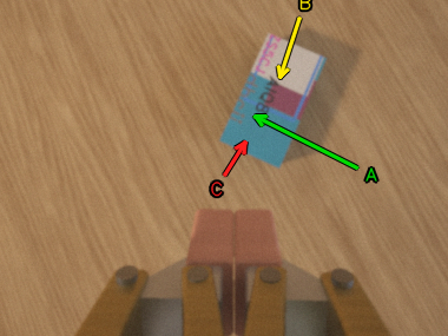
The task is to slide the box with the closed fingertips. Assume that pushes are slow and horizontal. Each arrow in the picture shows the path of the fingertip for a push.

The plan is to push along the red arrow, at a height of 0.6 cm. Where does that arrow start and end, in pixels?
From [225, 174] to [245, 142]

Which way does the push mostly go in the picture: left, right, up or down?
up

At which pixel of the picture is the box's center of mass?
[271, 101]

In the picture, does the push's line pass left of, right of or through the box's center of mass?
Through it

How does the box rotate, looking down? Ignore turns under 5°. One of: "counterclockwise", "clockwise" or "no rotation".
no rotation
